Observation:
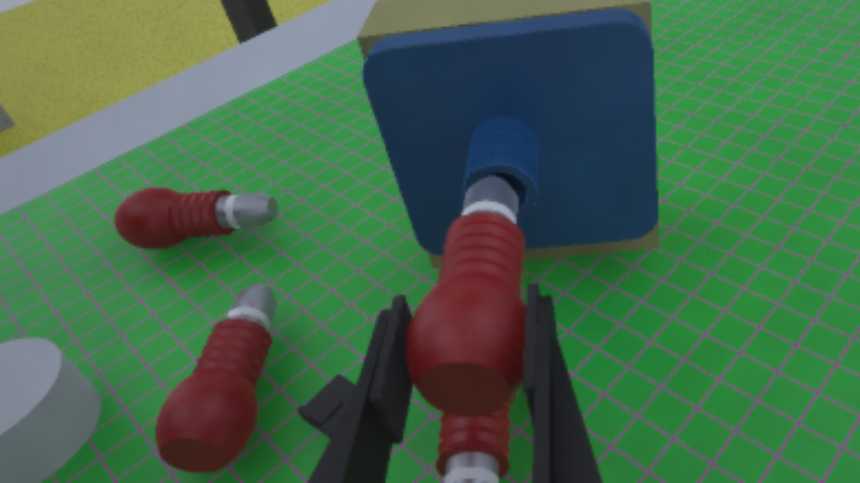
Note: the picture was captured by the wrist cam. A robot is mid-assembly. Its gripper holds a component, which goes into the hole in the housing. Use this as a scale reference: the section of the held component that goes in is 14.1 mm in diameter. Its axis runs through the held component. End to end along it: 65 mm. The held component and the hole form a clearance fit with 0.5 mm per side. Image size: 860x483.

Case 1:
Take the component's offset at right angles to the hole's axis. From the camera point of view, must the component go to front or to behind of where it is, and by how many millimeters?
To behind, 7.3 mm
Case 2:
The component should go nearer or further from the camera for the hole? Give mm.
Further, 7.3 mm.
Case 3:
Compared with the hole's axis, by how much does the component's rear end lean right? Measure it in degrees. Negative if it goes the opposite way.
-1
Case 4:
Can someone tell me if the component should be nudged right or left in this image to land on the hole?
It should be nudged right.
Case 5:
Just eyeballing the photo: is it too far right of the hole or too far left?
It's too far left.
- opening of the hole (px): [500, 194]
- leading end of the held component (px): [493, 189]
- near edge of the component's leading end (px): [494, 176]
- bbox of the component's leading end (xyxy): [476, 176, 509, 202]
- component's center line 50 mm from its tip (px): [472, 332]
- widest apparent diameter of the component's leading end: 34 px
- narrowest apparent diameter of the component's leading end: 26 px
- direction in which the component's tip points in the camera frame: [0.02, -0.63, 0.78]
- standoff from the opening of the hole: 7.4 mm
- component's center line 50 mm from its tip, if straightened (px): [477, 331]
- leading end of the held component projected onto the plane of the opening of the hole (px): [495, 173]
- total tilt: 1°
